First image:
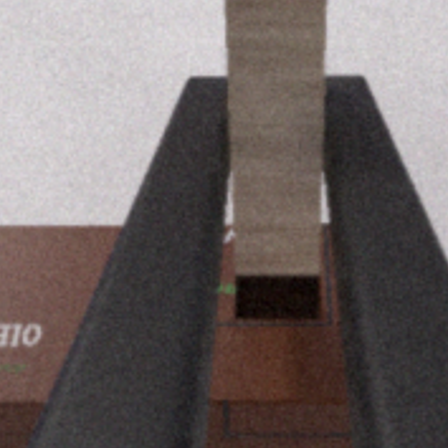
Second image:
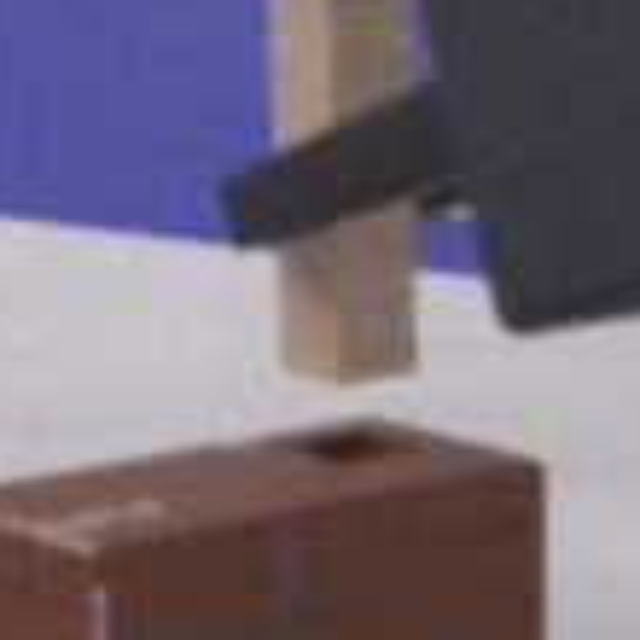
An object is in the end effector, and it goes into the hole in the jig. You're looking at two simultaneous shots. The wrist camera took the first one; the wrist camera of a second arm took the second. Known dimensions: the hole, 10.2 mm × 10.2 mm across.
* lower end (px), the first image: (277, 242)
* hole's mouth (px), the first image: (278, 285)
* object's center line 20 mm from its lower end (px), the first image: (276, 108)
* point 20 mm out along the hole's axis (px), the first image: (277, 161)
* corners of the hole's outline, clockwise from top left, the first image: (236, 253), (319, 253), (323, 319), (234, 320)
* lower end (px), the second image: (349, 372)
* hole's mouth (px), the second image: (351, 447)
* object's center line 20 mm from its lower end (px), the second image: (344, 166)
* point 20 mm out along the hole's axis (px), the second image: (346, 243)
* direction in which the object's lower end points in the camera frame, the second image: [-0.03, 0.96, 0.27]
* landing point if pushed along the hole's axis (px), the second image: (351, 447)
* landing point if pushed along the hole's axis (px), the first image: (277, 286)

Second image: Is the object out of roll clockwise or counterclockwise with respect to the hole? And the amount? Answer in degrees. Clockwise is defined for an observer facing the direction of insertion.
0°

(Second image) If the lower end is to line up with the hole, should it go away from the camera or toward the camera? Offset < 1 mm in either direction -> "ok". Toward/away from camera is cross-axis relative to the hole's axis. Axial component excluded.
ok
